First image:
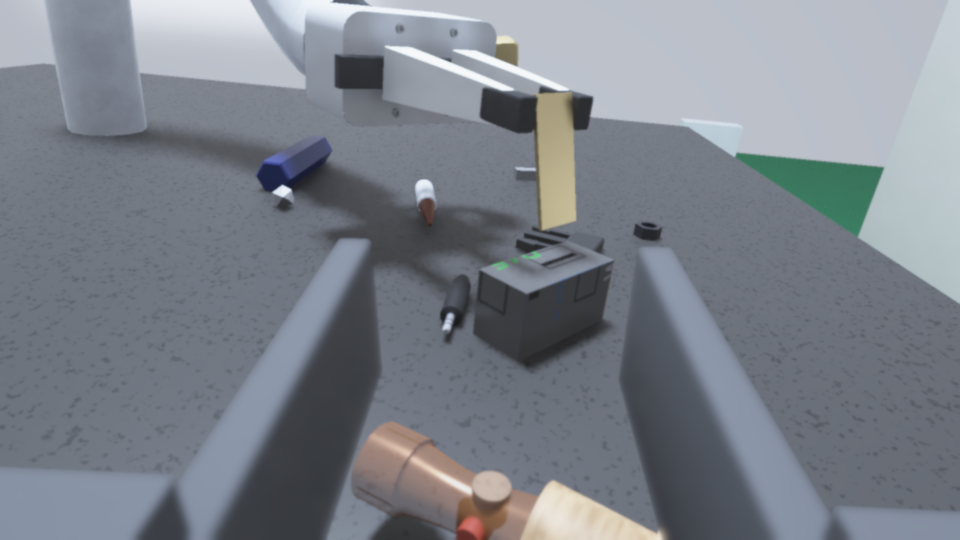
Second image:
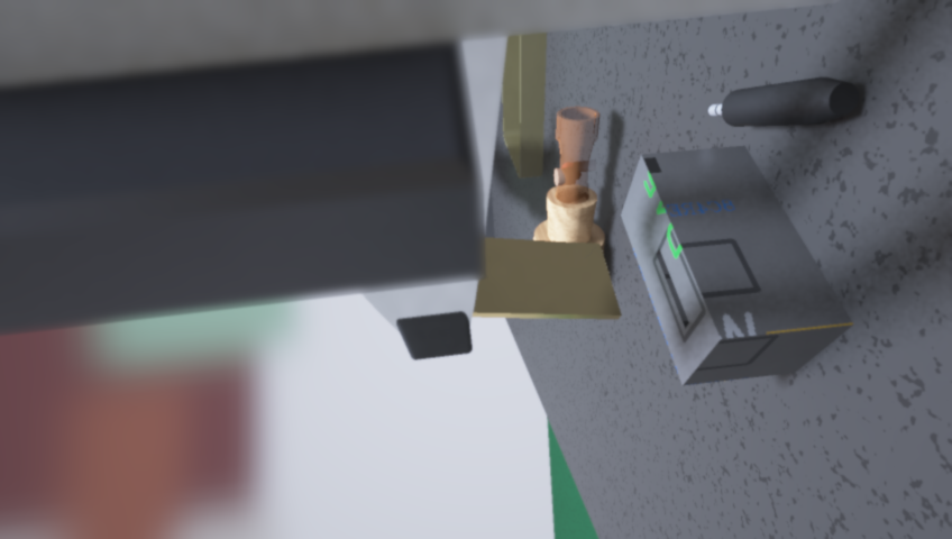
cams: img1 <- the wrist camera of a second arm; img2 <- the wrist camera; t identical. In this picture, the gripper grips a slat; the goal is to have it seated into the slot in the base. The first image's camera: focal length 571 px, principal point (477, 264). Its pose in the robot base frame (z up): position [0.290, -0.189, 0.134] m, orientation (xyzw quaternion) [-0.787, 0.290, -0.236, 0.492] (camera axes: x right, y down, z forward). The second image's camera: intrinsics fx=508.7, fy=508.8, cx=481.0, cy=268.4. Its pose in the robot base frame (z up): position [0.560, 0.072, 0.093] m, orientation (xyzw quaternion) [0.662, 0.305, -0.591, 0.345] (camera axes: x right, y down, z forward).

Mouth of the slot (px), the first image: (559, 259)
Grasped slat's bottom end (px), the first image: (557, 225)
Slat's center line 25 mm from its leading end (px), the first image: (555, 169)
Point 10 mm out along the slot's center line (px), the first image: (562, 239)
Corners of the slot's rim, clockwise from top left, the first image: (539, 264), (572, 252), (578, 254), (544, 266)
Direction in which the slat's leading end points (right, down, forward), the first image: [0.07, 0.97, 0.25]
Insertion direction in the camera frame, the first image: [-0.09, 0.91, 0.41]
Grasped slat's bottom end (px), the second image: (609, 279)
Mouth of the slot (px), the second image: (671, 286)
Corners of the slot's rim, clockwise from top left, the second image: (659, 247), (689, 323), (685, 329), (656, 254)
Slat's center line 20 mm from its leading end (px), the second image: (540, 277)
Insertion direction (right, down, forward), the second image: [0.99, -0.10, 0.06]
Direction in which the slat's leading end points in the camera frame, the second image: [0.97, 0.04, 0.25]
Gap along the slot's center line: 17 mm
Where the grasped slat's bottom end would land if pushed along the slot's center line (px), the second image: (668, 274)
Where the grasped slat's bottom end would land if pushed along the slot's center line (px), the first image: (552, 260)
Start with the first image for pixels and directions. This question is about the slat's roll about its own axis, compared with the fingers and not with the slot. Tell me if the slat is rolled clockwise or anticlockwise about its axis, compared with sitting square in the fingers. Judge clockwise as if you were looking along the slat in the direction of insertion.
Anticlockwise
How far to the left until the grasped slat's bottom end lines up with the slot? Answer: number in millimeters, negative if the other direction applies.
-3
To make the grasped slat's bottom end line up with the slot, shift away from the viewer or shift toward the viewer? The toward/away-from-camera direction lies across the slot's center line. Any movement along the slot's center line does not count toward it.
Away
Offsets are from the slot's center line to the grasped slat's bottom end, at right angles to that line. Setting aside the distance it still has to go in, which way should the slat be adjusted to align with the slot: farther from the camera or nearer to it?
Farther
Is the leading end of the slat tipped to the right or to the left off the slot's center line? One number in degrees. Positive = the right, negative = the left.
11
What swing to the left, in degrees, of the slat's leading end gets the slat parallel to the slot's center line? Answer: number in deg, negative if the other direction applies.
11
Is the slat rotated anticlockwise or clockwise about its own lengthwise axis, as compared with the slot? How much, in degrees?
Clockwise, 1°
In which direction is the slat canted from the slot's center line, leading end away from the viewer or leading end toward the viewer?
Toward
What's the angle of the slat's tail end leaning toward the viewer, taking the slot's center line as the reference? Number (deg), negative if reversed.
-8
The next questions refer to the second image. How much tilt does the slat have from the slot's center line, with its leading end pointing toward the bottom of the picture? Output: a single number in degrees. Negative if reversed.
7
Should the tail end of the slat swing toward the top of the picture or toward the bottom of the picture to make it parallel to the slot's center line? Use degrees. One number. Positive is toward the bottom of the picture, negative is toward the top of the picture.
7
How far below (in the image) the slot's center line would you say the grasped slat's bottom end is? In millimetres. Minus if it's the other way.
-4
